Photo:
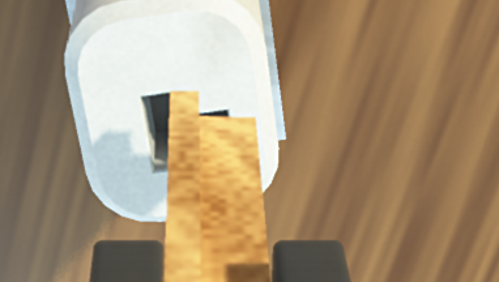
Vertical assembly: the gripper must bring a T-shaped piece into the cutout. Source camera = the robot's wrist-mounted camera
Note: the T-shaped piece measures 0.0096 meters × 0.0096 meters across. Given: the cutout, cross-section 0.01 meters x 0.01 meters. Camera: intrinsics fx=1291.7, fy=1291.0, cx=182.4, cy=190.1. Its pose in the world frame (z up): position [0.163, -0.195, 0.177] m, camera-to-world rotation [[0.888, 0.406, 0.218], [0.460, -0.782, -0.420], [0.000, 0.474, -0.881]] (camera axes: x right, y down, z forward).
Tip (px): [213, 129]
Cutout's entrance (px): [188, 129]
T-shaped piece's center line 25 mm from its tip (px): [216, 253]
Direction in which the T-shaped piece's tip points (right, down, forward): [0.01, -0.52, 0.85]
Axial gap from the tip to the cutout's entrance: 7.8 mm
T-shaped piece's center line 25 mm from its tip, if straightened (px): [218, 241]
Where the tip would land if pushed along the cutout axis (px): [211, 100]

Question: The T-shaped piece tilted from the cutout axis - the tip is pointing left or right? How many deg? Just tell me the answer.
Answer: 0°

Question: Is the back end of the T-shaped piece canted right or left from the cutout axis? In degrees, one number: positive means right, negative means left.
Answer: 0

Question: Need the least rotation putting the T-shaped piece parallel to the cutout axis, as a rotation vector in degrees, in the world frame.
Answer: [-3, -1, 0]

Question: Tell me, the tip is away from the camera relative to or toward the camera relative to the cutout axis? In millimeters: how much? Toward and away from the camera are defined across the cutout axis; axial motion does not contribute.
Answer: Toward, 3.7 mm

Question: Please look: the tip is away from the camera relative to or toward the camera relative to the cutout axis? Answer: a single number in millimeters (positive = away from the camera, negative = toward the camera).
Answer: -3.7

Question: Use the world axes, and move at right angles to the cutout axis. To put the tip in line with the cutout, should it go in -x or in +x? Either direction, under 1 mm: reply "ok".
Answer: ok

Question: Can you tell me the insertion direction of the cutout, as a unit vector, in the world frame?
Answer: [0.00, 0.00, -1.00]

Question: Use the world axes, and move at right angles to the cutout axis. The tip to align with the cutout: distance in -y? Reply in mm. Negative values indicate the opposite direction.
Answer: 4.6

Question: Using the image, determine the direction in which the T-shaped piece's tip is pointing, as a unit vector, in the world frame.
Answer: [-0.02, 0.05, -1.00]

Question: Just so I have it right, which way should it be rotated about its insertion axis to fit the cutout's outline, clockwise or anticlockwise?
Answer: Anticlockwise

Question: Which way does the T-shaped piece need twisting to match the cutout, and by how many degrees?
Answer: Counterclockwise, 9°

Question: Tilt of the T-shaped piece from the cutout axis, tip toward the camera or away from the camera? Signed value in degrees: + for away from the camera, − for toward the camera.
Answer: -3
